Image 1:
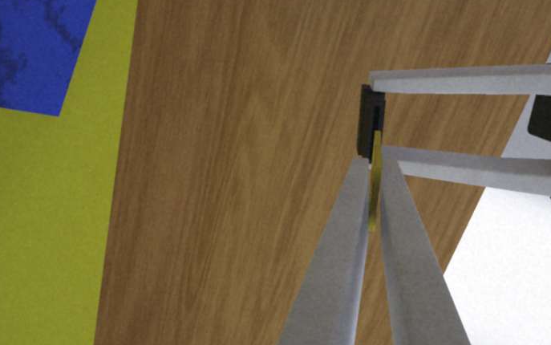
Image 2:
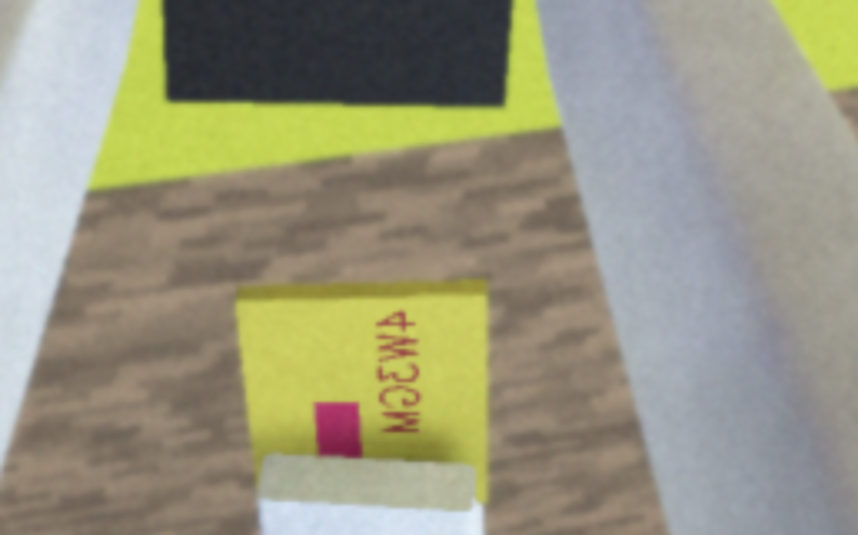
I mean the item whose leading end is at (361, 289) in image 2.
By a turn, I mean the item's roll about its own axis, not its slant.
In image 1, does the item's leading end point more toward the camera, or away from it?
away
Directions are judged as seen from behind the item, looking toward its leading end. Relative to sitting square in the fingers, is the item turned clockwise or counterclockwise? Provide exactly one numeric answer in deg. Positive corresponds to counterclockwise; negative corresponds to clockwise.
-5
